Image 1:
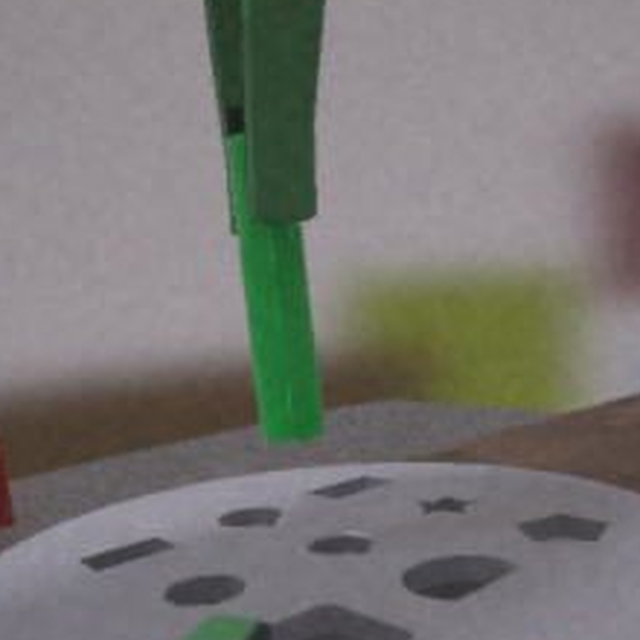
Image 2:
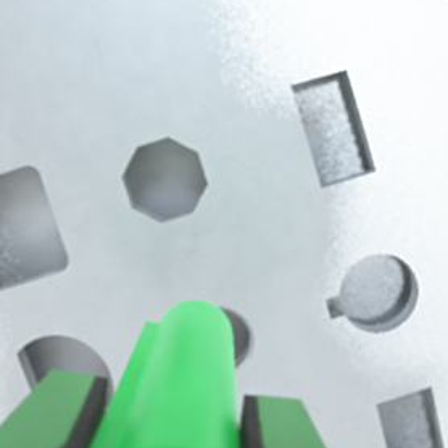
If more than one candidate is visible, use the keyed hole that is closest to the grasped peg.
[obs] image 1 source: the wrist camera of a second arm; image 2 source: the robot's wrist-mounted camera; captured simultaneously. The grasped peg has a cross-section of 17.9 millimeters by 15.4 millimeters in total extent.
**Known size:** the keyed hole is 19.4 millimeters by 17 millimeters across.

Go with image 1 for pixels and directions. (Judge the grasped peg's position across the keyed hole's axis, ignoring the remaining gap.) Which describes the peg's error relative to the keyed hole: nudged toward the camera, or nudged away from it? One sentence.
It's nudged toward the camera.

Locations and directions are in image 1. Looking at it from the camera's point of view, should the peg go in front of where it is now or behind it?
behind

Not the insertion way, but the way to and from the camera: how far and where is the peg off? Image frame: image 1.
8.5 mm too close to the camera

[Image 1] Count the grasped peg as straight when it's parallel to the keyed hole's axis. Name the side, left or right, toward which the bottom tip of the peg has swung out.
right

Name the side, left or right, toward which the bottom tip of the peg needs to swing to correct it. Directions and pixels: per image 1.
left

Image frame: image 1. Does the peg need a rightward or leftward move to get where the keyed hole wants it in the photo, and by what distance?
Rightward, 9.2 mm
